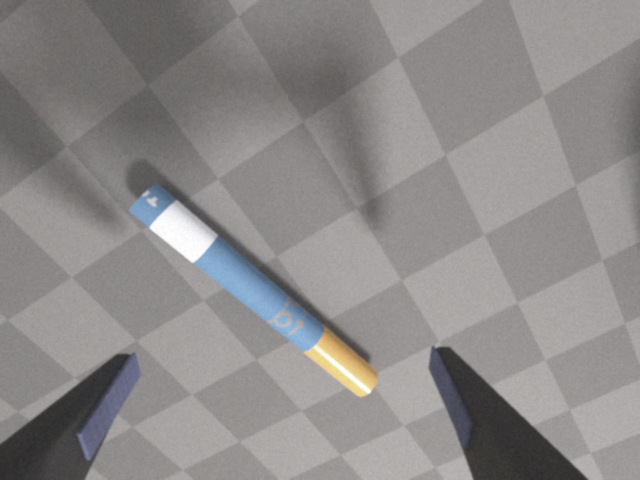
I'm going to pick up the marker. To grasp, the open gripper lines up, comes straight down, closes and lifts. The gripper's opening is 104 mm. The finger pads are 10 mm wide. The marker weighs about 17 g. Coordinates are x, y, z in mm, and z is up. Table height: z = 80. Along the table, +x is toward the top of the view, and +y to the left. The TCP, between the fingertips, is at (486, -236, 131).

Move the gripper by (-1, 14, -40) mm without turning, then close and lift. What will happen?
It slips out of the fingers as they lift.

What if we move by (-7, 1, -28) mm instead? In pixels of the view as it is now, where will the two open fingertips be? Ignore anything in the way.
(167, 330) and (405, 325)

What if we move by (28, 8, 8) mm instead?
(83, 308) and (423, 302)

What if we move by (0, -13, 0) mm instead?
(176, 362) and (465, 356)

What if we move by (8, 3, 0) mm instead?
(126, 346) and (423, 339)
